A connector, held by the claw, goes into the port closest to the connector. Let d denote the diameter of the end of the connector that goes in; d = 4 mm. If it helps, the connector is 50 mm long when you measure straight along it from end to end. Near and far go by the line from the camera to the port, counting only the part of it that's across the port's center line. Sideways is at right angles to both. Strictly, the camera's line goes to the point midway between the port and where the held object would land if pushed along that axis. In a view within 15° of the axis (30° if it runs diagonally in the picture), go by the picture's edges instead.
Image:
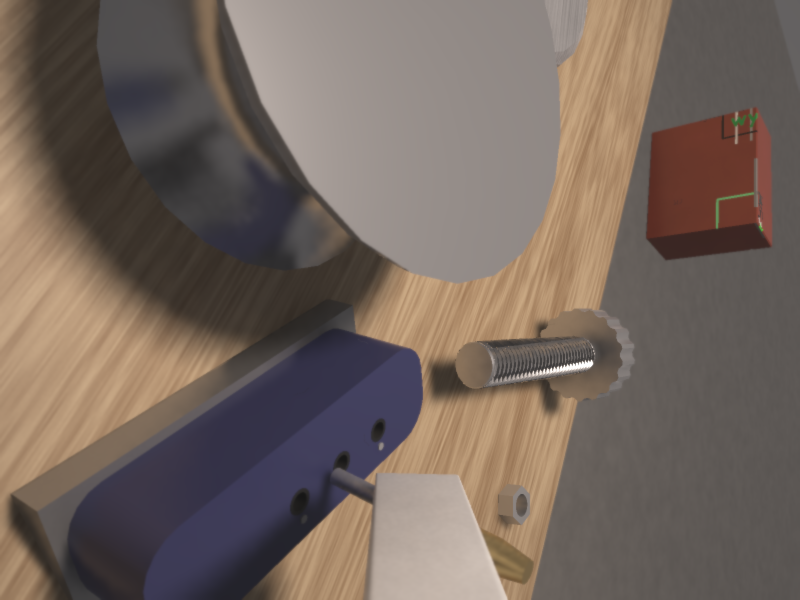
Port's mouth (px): (341, 463)

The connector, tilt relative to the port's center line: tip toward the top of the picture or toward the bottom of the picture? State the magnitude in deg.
3 deg up

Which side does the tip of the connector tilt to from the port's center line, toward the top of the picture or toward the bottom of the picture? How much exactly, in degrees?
3 deg up
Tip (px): (333, 475)

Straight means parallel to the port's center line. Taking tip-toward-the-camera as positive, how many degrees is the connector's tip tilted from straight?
-2 degrees
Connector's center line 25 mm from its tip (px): (420, 518)
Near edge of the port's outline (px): (337, 461)

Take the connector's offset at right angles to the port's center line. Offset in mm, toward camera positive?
3.5 mm

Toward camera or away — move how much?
3.5 mm away from the camera.
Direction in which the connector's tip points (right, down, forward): [-0.79, -0.22, 0.58]
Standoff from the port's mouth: 1.5 mm
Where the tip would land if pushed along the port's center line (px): (329, 473)
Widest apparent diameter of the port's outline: 19 px
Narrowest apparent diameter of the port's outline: 10 px
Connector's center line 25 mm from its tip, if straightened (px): (424, 514)
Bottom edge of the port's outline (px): (338, 472)
